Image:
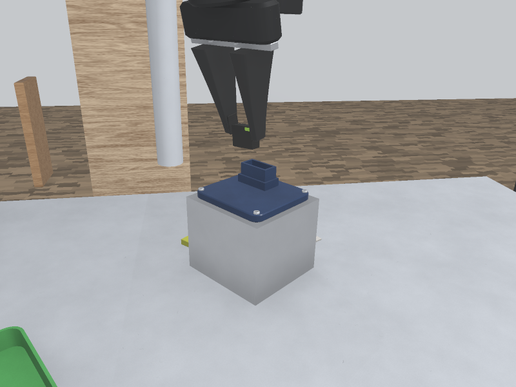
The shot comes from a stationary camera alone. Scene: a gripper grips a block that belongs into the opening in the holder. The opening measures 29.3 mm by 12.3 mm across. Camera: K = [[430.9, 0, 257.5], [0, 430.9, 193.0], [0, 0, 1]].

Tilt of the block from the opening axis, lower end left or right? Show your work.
Lower end at [246, 147]
20 mm back along its center line: [245, 127]
If it were straight, that would be at [246, 128]
The difference has a component of 1.3 px left
At about 0.98 px/mm, that's 1.3 / 0.98 = 1.3 mm
Its back end leans asin(1.3 / 20) = 4° that way, so its lower end points right
Final answer: right

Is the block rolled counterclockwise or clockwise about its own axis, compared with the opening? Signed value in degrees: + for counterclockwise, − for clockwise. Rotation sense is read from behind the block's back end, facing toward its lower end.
-1

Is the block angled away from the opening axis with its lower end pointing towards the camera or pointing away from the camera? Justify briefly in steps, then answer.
If it were straight, the block would be seen about 73° from end-on
It's seen about 77° from end-on
Its back end leans 77 - 73 = 4° away from the camera, so its lower end points towards the camera
Final answer: towards
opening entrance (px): [258, 164]
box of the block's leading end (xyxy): [234, 144, 258, 149]
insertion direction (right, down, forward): [-0.02, 0.92, 0.39]
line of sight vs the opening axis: 71 deg
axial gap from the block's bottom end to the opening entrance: 15.5 mm
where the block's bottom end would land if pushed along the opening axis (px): [246, 161]
